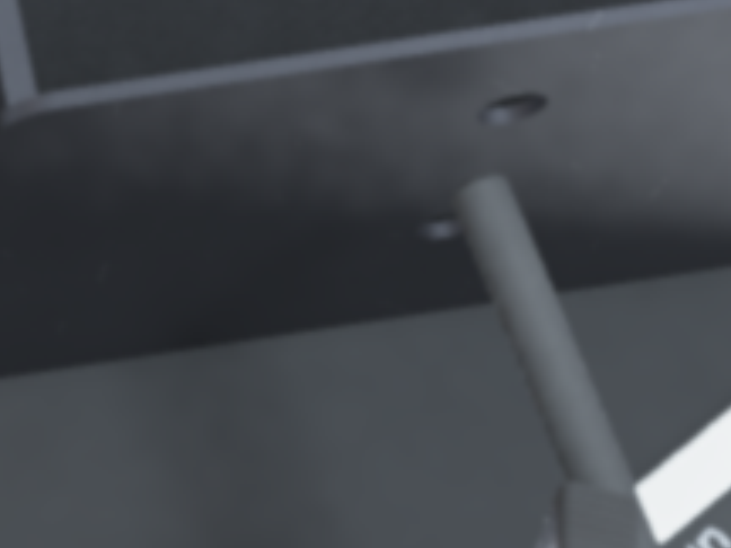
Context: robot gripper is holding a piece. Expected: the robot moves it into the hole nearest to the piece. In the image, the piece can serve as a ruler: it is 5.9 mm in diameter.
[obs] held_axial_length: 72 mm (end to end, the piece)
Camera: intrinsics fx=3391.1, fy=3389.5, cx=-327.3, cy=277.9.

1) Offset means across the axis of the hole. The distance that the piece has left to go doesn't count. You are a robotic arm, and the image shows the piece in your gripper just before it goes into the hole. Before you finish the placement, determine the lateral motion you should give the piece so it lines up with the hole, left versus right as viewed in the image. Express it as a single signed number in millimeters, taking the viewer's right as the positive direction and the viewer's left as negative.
+5.4 mm
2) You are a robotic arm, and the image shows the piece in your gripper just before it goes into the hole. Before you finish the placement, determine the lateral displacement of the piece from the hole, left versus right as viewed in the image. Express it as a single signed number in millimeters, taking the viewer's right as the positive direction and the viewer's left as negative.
-5.4 mm
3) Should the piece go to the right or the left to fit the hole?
It should go to the right.
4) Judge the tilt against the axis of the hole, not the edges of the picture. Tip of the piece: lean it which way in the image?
Right
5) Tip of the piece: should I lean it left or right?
Right.
